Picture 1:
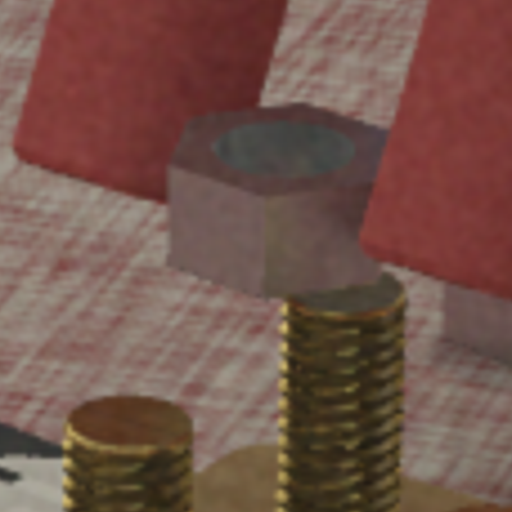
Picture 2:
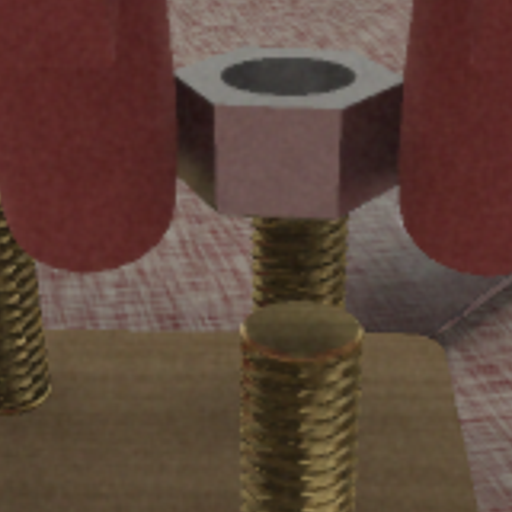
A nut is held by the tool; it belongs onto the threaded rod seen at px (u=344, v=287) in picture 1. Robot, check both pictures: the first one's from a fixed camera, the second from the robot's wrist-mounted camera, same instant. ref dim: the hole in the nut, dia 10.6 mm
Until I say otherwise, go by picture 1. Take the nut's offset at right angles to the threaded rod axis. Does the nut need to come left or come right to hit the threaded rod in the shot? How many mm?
Right, 5 mm
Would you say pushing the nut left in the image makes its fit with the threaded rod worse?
Yes
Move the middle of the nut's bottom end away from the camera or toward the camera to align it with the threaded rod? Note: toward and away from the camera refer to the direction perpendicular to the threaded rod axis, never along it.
Away
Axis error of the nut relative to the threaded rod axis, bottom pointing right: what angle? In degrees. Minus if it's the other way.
0
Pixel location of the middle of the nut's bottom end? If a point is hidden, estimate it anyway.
(282, 251)
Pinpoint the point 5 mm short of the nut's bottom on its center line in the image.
(283, 191)
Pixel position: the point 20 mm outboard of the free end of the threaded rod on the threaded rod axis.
(351, 49)
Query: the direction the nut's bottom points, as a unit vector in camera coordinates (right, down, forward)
[-0.01, 0.88, 0.47]
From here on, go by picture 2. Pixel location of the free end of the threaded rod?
(301, 326)
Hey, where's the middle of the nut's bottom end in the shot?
(287, 182)
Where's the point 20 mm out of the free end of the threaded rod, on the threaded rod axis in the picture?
(307, 59)
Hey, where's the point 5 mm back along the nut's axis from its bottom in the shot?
(287, 121)
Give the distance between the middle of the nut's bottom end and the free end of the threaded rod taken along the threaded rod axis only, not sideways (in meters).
0.007 m
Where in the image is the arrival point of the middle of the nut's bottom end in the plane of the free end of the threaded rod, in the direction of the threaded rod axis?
(286, 267)
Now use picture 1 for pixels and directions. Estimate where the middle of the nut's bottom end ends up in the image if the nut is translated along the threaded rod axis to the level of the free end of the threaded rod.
(280, 340)
